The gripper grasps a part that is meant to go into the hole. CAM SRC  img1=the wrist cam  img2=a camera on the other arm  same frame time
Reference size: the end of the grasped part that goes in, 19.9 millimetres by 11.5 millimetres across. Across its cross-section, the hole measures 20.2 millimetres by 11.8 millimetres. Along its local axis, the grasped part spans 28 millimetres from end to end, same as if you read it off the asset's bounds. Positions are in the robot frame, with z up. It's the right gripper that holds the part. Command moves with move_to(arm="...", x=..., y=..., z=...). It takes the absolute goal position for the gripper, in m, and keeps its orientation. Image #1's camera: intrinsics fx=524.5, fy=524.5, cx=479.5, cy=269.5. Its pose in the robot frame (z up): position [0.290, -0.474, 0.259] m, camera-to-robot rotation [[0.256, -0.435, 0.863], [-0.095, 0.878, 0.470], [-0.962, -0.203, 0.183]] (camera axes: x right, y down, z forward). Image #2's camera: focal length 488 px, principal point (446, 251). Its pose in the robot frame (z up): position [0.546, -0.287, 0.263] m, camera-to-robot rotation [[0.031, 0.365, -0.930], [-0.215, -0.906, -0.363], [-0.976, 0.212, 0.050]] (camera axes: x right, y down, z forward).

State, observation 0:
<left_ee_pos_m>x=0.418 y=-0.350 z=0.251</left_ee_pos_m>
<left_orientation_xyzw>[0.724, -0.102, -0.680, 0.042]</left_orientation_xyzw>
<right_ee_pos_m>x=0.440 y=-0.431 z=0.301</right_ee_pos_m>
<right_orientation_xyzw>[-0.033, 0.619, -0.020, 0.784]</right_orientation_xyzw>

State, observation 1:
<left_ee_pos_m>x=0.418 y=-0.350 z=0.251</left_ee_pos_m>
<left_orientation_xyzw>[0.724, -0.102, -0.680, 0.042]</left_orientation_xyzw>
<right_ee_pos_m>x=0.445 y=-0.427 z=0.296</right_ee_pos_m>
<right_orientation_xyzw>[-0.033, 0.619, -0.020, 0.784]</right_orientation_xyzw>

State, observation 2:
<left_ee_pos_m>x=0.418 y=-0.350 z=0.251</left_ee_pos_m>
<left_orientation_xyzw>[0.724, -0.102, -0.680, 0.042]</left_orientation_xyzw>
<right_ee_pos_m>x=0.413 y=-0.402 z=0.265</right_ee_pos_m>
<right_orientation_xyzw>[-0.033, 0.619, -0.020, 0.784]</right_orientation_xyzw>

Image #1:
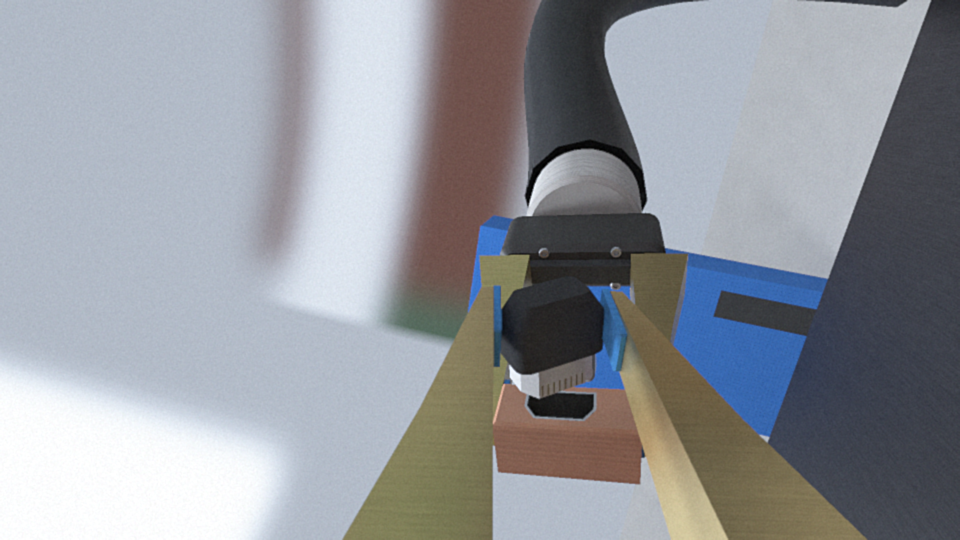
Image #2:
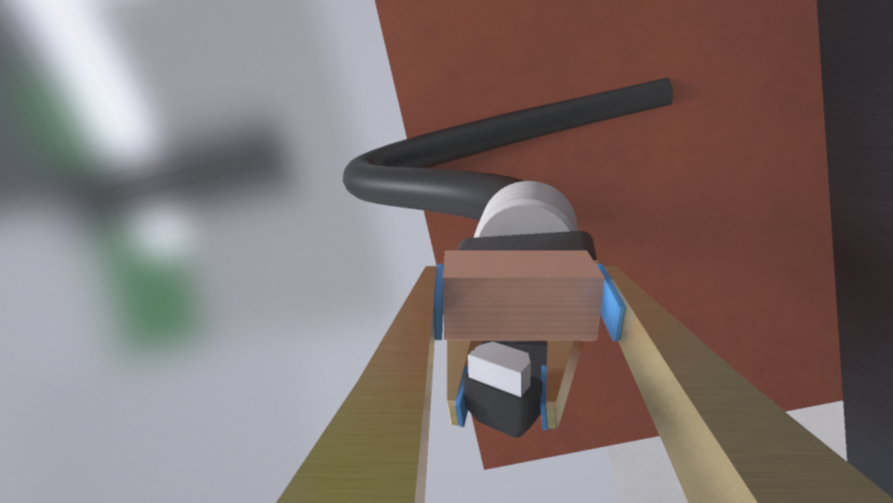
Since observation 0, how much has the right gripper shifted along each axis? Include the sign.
x=-0.027 y=0.029 z=-0.036

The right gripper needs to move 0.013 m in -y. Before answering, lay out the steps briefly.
Now at x=0.413 y=-0.402 z=0.265
Move by x=0.000 y=-0.013 z=0.000
x: 0.413 + 0.000 = 0.413
y: -0.402 - 0.013 = -0.415
z: 0.265 + 0.000 = 0.265
Answer: move_to(arm="right", x=0.413, y=-0.415, z=0.265)

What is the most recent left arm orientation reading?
[0.724, -0.102, -0.680, 0.042]
